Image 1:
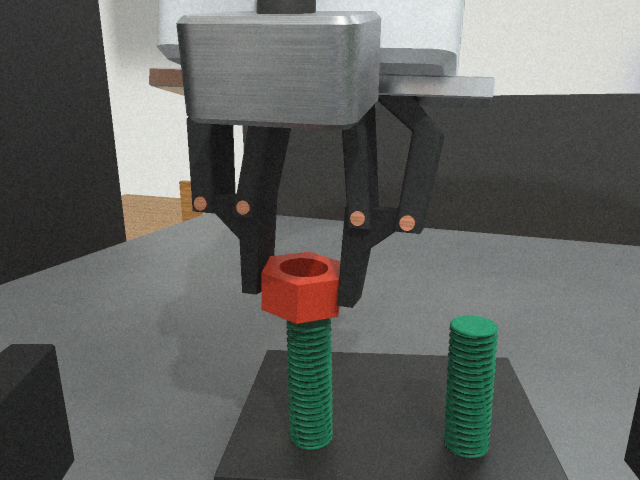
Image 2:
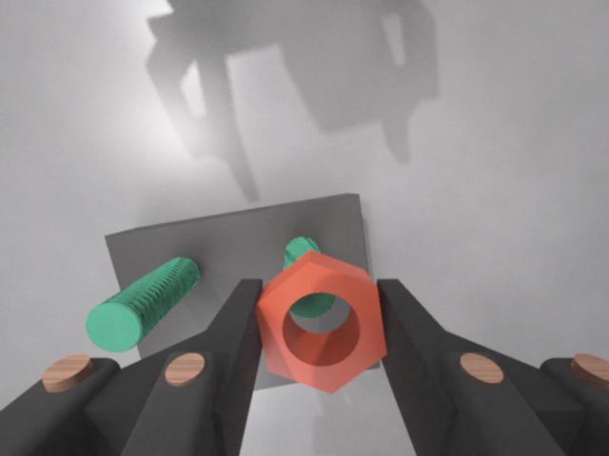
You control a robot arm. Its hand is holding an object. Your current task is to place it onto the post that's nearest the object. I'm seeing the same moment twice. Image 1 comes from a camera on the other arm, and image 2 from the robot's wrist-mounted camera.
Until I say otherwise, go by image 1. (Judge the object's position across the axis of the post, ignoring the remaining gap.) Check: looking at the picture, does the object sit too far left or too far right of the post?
Too far left

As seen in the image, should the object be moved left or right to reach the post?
Right

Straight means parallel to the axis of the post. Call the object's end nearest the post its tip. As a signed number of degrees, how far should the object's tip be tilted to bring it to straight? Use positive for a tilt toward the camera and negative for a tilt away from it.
+4°

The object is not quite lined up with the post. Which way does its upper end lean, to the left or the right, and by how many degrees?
To the right, 4°

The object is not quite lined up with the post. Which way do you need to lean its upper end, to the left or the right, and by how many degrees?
To the left, 4°

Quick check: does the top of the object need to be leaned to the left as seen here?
Yes.

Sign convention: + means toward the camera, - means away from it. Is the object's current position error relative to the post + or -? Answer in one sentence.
The error is -.

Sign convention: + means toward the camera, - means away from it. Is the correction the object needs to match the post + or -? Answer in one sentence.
The correction is +.

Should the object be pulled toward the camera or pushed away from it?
pulled
